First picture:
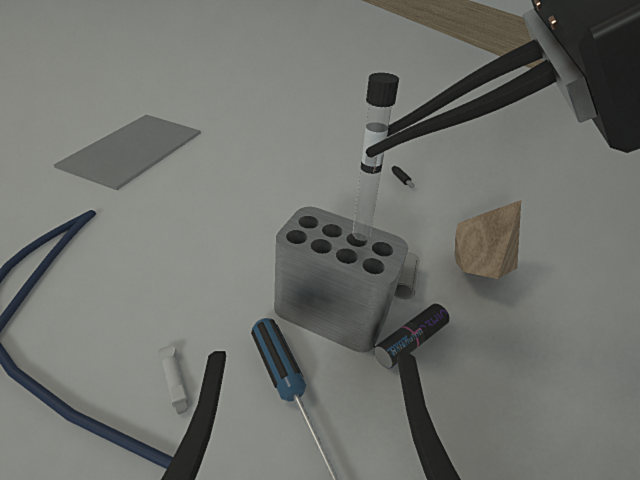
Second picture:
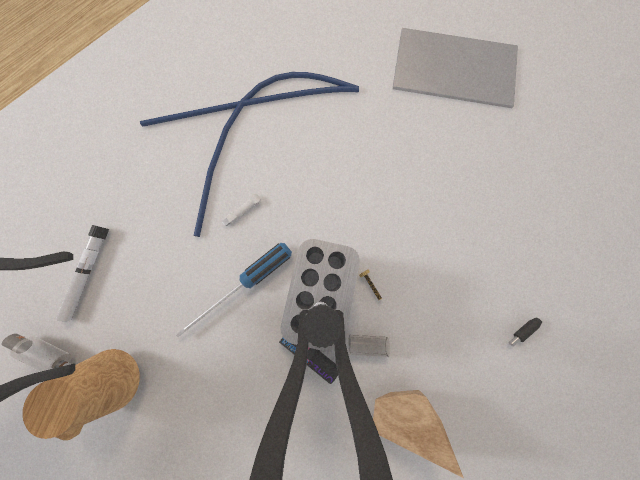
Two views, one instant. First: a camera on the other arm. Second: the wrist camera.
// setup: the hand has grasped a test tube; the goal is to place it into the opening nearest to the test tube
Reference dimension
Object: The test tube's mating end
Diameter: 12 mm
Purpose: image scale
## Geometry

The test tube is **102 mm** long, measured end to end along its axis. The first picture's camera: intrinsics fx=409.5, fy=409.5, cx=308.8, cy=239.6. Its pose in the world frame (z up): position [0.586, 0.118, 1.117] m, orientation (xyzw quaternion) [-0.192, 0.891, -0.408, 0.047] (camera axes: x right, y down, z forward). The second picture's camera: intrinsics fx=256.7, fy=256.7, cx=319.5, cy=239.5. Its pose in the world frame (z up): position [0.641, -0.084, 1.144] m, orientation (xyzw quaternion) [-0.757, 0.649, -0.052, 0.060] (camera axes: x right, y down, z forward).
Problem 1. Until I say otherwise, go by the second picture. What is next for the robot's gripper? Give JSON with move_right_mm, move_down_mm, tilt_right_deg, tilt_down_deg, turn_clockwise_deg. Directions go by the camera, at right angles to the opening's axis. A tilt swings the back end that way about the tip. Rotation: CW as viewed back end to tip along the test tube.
{"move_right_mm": 5.5, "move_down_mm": -2.4, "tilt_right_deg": 0, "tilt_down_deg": 3, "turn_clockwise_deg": 0}
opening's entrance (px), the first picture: (357, 239)
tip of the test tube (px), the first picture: (361, 235)
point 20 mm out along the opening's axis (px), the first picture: (361, 216)
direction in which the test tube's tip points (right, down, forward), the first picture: [-0.03, 0.76, 0.65]
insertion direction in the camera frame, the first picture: [-0.07, 0.75, 0.66]
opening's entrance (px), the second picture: (327, 305)
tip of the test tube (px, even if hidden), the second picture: (320, 309)
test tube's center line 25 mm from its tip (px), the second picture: (320, 312)
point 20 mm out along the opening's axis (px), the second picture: (328, 308)
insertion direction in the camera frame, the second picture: [0.00, 0.16, 0.99]
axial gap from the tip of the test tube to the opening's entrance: 9.4 mm
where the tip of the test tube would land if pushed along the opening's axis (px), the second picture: (320, 308)
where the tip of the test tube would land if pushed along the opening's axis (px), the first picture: (359, 245)
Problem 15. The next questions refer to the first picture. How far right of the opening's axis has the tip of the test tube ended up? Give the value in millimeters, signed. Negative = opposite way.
2.3
